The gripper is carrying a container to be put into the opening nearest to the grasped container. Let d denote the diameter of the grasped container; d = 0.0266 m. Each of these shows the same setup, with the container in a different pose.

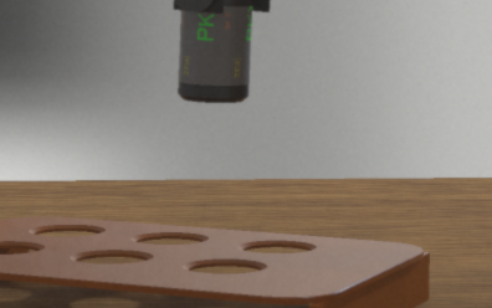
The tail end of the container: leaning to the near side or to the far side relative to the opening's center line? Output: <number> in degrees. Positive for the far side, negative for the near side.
-1

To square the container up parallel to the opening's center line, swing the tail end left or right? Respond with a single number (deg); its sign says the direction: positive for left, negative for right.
1

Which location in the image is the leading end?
(213, 99)

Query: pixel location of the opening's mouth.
(225, 266)

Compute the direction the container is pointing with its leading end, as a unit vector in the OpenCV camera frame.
[-0.04, 1.00, 0.03]

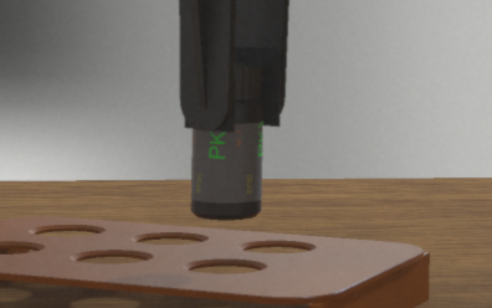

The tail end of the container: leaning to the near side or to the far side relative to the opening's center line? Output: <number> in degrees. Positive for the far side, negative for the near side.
0

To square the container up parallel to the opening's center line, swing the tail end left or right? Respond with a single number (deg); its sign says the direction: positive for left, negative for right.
0

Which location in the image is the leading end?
(226, 215)

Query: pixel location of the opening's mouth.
(225, 266)

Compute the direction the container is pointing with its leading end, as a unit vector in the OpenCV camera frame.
[-0.02, 1.00, 0.01]
